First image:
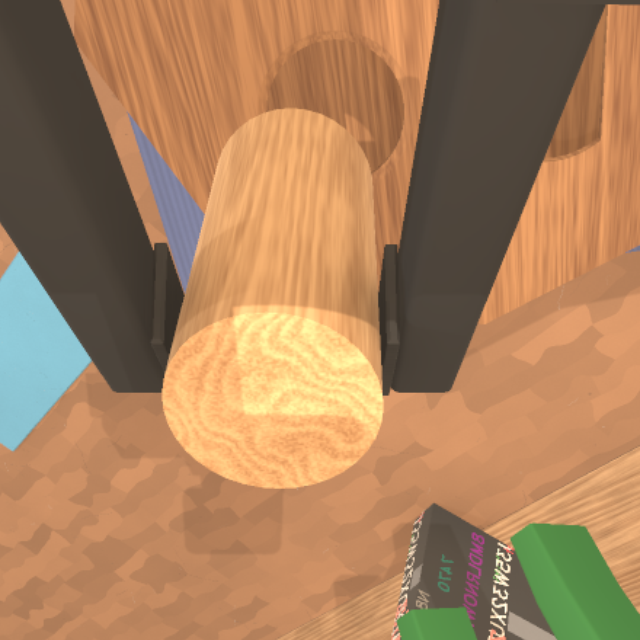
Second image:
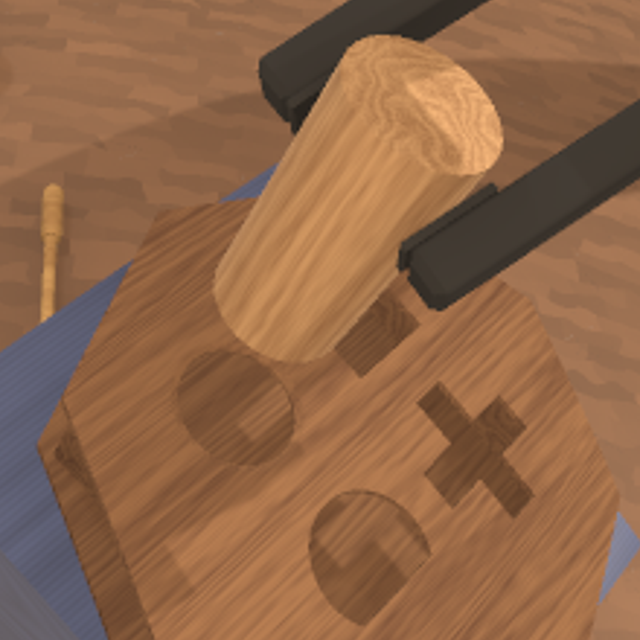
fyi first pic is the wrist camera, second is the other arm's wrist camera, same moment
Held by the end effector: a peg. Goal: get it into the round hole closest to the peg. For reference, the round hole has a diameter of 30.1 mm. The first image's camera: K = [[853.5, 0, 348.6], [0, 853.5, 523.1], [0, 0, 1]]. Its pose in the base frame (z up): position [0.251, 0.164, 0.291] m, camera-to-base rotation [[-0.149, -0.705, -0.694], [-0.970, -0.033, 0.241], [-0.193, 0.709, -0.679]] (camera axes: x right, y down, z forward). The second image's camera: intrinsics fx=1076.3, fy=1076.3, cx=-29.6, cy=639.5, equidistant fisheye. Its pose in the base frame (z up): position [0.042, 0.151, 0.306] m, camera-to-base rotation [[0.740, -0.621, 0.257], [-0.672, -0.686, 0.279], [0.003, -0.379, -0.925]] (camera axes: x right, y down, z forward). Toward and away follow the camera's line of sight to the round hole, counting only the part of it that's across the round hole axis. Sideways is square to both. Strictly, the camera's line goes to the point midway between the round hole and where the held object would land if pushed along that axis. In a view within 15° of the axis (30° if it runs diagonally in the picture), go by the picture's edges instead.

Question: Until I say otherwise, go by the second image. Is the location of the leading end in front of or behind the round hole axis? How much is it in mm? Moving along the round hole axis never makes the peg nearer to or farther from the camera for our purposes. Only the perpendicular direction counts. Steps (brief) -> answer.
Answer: The second image: leading end at [280, 300], round hole at [238, 404]
The first image: leading end at [294, 190], round hole at [335, 117]
Let g be the gap along the axis, d the offset away from the second image's camera, and s the offset to the right in the second image
s ≈ -7.9 mm
In the second image it looks 22.4 mm out along the axis: 0.56 g + 0.83 d + 0.02 s = 22.4
In the first image it looks 11.9 mm out along the axis: 0.32 g - 0.91 d - 0.25 s = 11.9
Solving: g = 37.1 mm, d = 2.1 mm
So: Behind, 2.1 mm
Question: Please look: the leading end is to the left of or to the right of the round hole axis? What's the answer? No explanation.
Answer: Left
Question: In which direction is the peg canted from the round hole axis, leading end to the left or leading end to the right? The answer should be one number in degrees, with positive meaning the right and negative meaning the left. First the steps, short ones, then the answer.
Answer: Leading end at [280, 300]
50 mm back along its center line: [384, 156]
If it were straight, that would be at [393, 160]
The difference has a component of 9.0 px to the left
At about 5.94 px/mm, that's 9.0 / 5.94 = 1.5 mm
Its back end leans asin(1.5 / 50) = 2° that way, so its leading end points to the right
So: 2
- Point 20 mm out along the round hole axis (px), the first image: [337, 153]
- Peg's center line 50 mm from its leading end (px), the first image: [279, 343]
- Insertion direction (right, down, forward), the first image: [-0.03, -0.70, 0.72]
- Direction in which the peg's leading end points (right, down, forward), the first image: [0.00, -0.72, 0.70]
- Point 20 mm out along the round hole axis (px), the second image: [272, 367]
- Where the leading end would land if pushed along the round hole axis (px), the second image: [218, 377]
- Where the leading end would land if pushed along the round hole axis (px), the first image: [297, 119]
